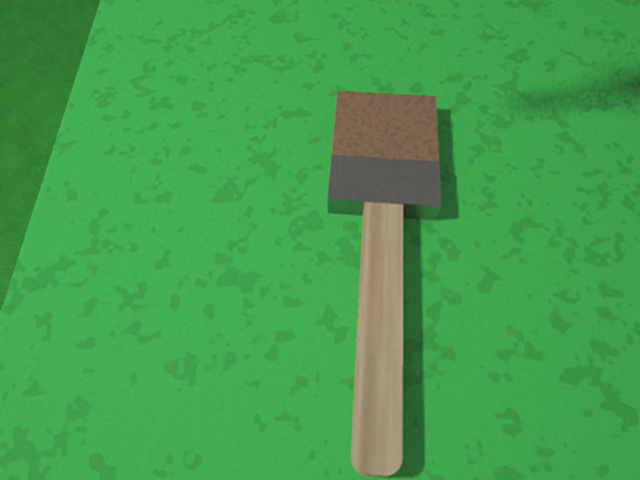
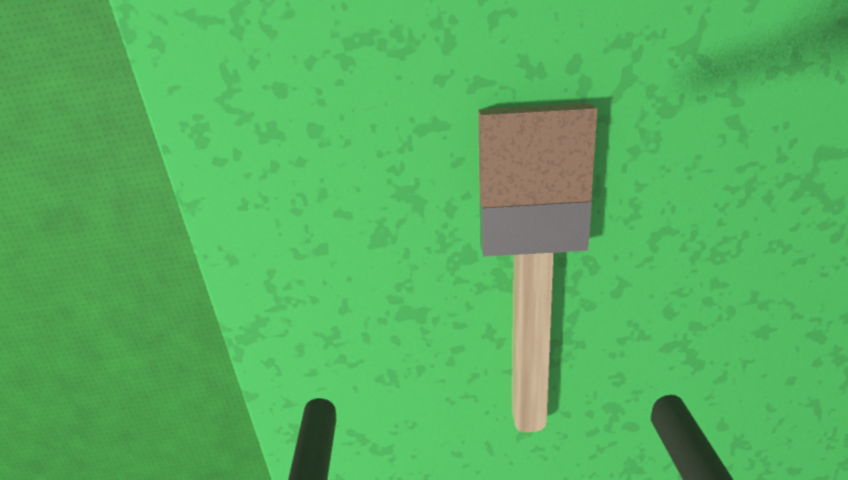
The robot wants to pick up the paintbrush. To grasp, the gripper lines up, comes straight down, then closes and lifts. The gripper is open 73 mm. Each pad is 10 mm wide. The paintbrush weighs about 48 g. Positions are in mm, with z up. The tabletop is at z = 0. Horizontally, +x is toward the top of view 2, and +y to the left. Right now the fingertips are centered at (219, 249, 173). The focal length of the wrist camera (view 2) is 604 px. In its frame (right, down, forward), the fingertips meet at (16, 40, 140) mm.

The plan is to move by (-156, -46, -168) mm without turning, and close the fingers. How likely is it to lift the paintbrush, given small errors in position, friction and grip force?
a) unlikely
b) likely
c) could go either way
a

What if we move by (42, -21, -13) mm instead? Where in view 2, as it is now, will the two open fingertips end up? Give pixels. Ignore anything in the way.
(425, 220) and (750, 220)

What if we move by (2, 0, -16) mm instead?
(342, 362) and (628, 360)

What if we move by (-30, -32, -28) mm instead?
(461, 428) and (706, 425)

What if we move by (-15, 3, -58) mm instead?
(348, 331) and (569, 330)

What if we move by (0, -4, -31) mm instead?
(363, 337) and (624, 335)

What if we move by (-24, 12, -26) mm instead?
(309, 420) and (563, 417)

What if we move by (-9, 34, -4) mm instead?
(196, 434) and (499, 430)
